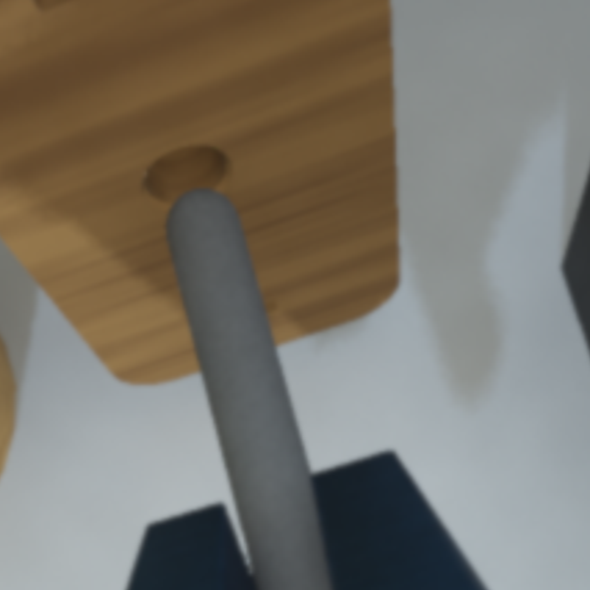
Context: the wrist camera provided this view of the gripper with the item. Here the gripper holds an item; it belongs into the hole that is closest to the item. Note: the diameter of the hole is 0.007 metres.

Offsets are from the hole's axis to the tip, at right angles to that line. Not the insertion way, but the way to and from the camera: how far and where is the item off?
2 mm too far from the camera
